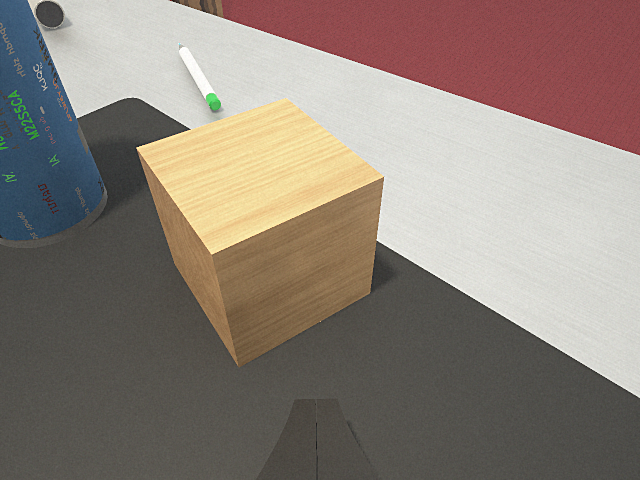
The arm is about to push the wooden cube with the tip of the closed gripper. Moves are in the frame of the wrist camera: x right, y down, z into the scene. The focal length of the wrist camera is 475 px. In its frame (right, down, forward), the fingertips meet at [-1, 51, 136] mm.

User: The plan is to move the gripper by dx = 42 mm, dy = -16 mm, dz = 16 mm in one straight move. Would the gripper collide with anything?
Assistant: No
